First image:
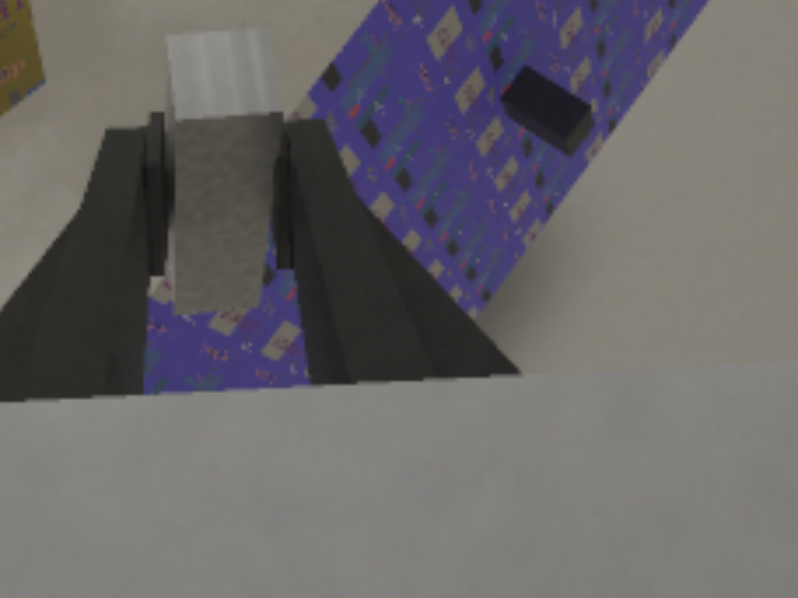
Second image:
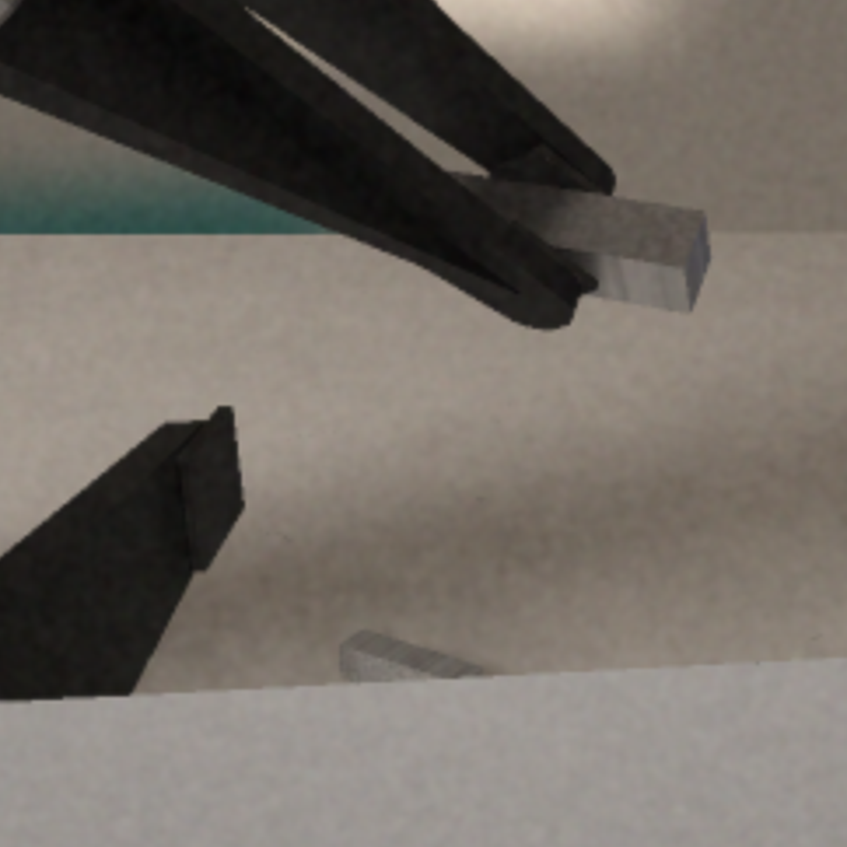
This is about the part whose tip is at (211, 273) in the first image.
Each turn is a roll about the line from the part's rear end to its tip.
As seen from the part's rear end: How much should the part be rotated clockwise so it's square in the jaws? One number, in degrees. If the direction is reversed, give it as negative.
4.6
